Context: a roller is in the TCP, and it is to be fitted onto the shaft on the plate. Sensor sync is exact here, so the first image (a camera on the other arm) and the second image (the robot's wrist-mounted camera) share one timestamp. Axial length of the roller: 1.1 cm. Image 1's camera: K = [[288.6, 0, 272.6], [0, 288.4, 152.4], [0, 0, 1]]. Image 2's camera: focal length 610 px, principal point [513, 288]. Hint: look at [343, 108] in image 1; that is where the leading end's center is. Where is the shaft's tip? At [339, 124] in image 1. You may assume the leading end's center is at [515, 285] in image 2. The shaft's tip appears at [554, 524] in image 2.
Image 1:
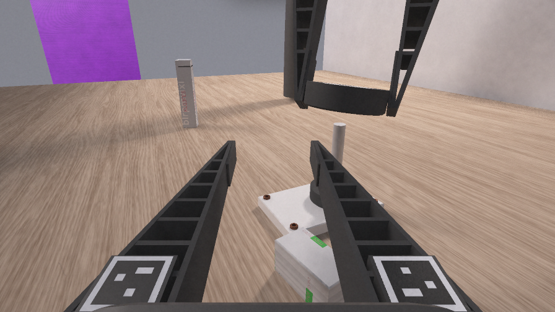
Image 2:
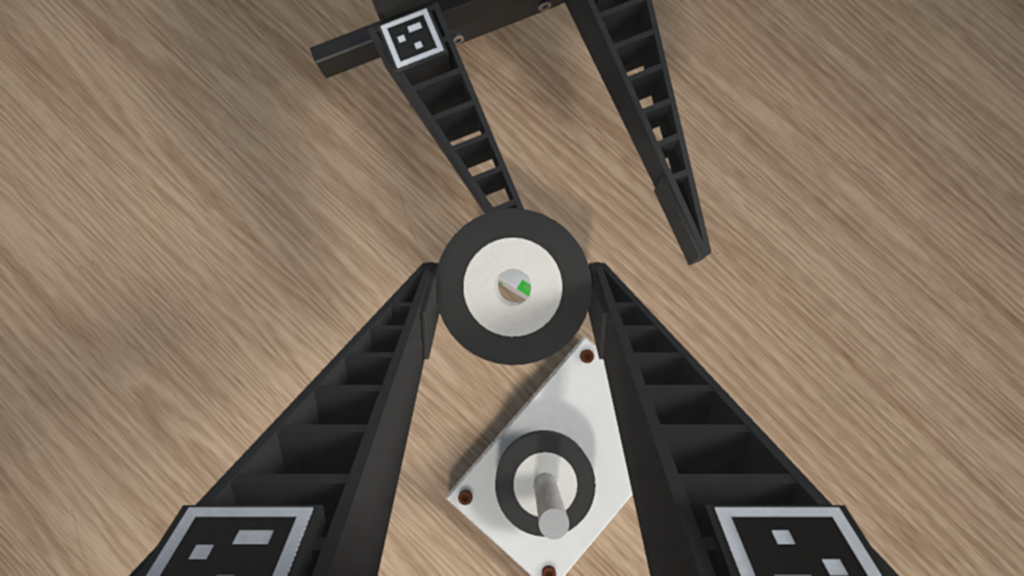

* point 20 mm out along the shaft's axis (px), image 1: [342, 96]
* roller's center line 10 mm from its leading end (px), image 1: [346, 87]
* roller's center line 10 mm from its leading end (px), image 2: [512, 287]
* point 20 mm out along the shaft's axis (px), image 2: [559, 546]
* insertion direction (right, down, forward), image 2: [0.00, 0.10, 1.00]
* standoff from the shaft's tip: 27 mm
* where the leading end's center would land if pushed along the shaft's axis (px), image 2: [515, 294]
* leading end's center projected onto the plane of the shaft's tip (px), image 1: [338, 160]
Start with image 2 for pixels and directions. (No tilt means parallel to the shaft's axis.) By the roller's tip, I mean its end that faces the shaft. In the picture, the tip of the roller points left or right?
right
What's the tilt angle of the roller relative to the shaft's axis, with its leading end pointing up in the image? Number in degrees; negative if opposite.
8
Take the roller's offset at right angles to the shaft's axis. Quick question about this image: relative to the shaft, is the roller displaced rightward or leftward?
It's displaced leftward.
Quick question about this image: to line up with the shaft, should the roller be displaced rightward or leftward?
It should be displaced rightward.
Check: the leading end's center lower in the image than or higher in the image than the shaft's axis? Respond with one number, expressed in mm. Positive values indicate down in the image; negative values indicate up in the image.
-67
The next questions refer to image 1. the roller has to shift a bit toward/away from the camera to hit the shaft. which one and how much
away, 68 mm
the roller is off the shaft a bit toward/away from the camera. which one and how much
toward, 68 mm
